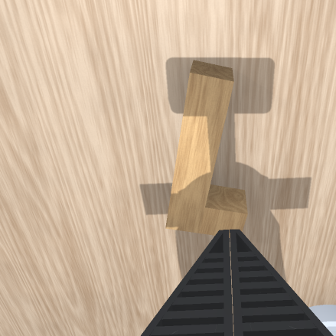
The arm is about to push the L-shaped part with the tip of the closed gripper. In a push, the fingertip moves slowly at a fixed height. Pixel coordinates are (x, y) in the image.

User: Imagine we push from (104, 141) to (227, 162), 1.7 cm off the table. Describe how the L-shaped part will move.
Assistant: It slides, and turns clockwise by about 25° (seen from above).
